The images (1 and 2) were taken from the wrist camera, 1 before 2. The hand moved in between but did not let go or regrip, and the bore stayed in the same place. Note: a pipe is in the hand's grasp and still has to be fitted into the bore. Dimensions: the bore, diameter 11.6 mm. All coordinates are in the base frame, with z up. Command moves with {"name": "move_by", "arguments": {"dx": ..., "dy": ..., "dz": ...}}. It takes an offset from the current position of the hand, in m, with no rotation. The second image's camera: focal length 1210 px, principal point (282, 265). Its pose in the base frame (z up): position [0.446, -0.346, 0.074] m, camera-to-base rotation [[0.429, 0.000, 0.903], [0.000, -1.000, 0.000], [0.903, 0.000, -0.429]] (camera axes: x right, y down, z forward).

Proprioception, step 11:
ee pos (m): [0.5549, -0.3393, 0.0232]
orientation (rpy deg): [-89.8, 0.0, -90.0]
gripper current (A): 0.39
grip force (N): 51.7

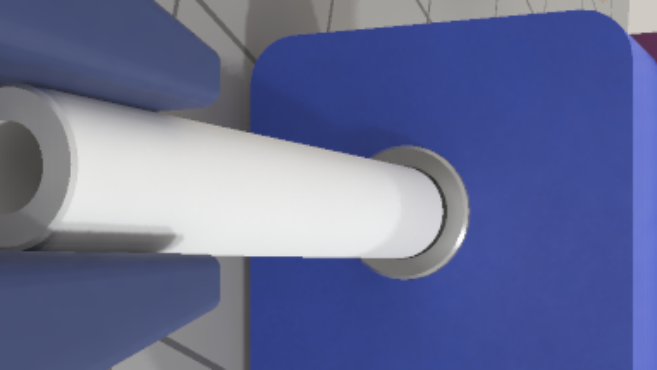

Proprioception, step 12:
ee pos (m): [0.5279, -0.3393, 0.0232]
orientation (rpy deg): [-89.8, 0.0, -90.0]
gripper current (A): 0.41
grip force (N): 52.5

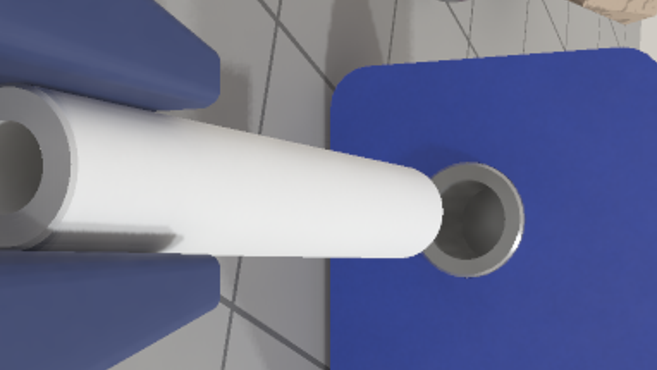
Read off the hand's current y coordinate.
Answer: -0.3393
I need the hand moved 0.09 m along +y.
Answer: {"name": "move_by", "arguments": {"dx": 0.0000, "dy": 0.0900, "dz": 0.0000}}
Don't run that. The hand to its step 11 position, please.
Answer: {"name": "move_by", "arguments": {"dx": 0.0270, "dy": 0.0000, "dz": 0.0000}}
